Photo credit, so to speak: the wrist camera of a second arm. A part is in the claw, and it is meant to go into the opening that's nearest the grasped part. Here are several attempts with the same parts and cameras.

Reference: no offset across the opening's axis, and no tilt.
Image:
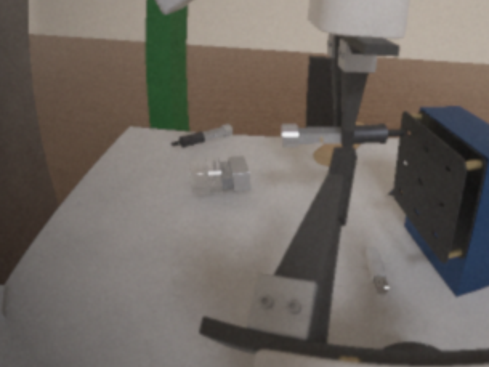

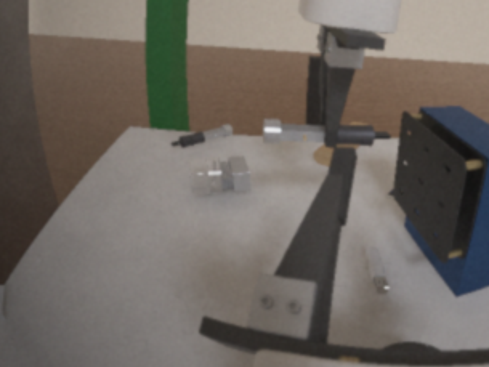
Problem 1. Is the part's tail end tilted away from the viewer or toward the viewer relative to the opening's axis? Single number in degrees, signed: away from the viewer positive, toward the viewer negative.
-3.3

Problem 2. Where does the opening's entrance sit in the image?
(408, 132)

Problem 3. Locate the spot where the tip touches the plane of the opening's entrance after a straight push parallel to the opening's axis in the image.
(412, 134)

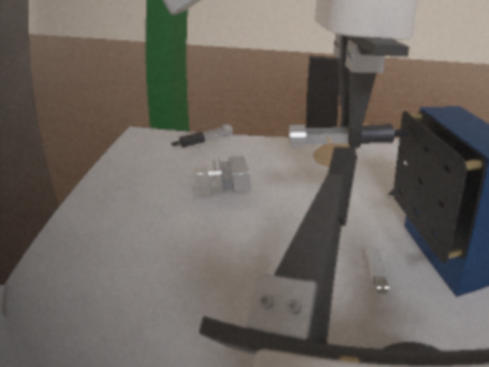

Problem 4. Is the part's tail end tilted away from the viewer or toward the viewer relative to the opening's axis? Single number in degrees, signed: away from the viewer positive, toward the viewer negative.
-0.3

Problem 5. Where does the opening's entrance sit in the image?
(408, 132)

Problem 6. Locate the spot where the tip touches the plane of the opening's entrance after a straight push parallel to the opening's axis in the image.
(408, 132)

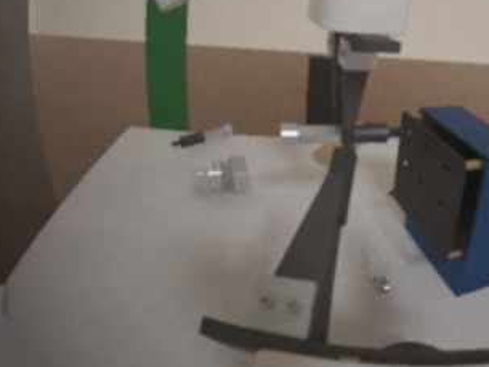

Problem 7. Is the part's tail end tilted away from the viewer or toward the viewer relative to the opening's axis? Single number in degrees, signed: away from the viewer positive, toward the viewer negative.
0.0

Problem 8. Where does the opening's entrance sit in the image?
(408, 132)

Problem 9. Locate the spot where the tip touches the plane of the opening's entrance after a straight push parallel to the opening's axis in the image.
(409, 131)

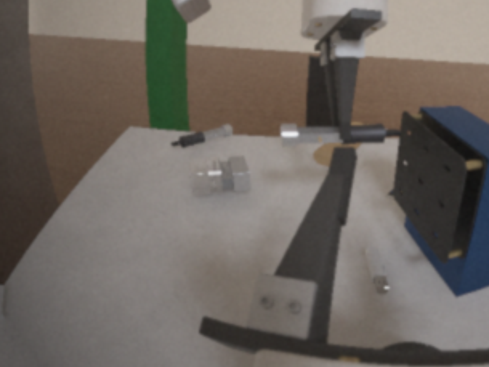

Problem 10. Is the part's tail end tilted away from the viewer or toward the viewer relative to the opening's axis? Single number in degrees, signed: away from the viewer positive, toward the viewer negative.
0.0

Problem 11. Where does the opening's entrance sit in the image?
(408, 132)

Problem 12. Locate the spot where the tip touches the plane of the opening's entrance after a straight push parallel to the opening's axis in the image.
(405, 132)

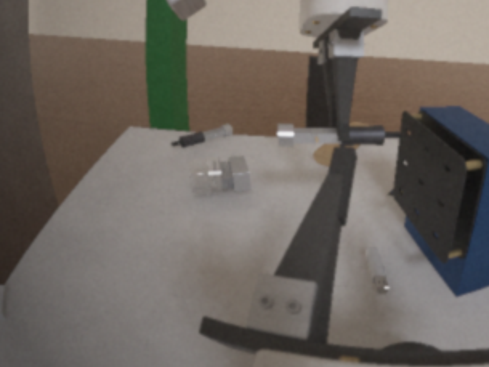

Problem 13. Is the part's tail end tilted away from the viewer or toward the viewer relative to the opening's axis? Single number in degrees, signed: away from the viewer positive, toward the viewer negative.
2.4

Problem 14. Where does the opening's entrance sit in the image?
(408, 132)

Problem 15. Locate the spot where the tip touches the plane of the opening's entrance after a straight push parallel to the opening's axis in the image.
(409, 134)

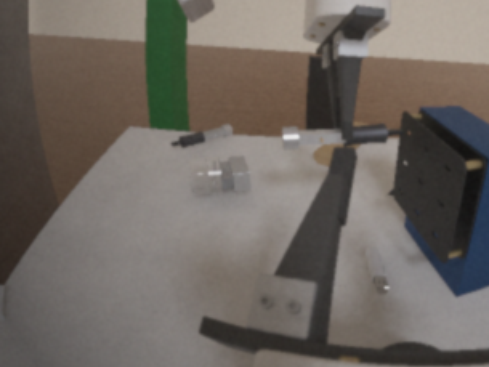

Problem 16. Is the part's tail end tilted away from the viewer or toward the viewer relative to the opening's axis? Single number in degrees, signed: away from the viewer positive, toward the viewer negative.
0.6

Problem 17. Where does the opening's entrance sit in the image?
(408, 132)

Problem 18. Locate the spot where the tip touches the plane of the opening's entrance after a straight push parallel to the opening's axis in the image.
(407, 131)

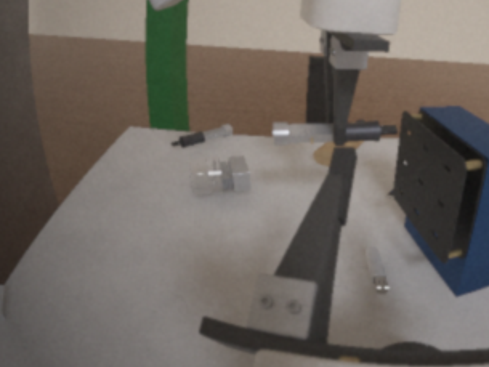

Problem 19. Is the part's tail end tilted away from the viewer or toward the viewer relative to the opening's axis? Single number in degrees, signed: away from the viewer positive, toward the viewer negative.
5.0

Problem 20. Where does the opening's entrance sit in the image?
(408, 132)

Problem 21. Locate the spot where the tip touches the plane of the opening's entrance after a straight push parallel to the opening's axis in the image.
(410, 129)
